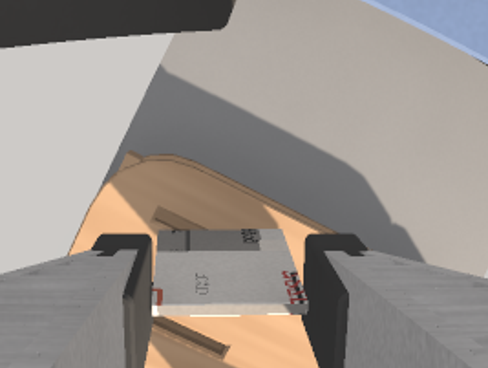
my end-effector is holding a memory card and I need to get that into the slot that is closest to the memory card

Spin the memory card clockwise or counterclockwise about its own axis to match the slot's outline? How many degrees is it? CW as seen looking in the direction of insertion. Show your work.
Across its leading end, its midline runs from (158, 234) to (281, 233)
Matched to the slot, that would run from (164, 208) to (274, 259)
So it's rolled about 26° counterclockwise
Answer: clockwise, 26 degrees
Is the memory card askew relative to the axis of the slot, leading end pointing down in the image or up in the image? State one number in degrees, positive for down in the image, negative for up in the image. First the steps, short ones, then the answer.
Leading end at (220, 234)
30 mm back along its center line: (229, 304)
If it were straight, that would be at (228, 272)
The difference has a component of 32.1 px down in the image
At about 6.27 px/mm, that's 32.1 / 6.27 = 5.1 mm
Its back end leans asin(5.1 / 30) = 10° that way, so its leading end points up in the image
Answer: -10
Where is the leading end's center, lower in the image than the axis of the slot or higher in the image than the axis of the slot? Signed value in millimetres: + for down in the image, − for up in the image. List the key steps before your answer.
Leading end at (220, 234), slot at (213, 242)
Gap along the axis ≈ 0.4 mm
Pushed straight in, it lands at (220, 233)
Its miss has a component of 8.5 px up in the image
Scale that way ≈ 5.04 px/mm
Offset = 8.5 / 5.04 = 1.7 mm
Answer: -1.7
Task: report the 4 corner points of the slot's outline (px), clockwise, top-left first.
(159, 209), (271, 263), (265, 274), (154, 220)
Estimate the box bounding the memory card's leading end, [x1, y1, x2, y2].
[158, 228, 281, 239]
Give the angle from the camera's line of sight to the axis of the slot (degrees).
12 degrees
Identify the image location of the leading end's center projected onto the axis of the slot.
(213, 242)
